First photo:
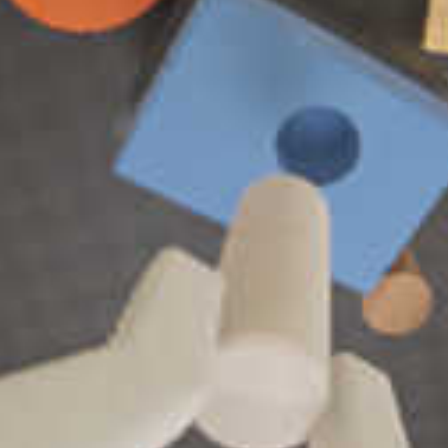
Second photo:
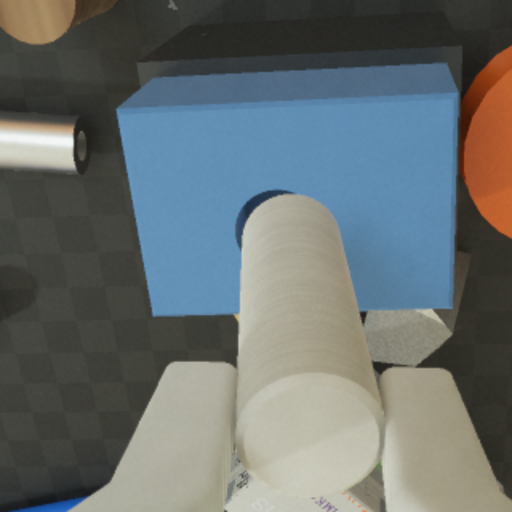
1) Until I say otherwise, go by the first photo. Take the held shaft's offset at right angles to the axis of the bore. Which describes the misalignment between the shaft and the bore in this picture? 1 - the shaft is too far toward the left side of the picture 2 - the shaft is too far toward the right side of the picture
1

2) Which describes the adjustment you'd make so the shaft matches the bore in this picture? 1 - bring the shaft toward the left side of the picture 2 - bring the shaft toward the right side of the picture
2

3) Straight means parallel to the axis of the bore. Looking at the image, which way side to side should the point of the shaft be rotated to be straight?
Left

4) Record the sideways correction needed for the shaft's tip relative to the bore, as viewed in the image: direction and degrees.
Left, 4.9°

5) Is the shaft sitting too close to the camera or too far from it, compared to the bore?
Too far

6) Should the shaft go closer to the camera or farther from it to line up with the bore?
Closer

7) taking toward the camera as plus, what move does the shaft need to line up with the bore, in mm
+2.9 mm

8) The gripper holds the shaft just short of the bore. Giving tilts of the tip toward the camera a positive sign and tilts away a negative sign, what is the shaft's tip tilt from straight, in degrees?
-5.3°
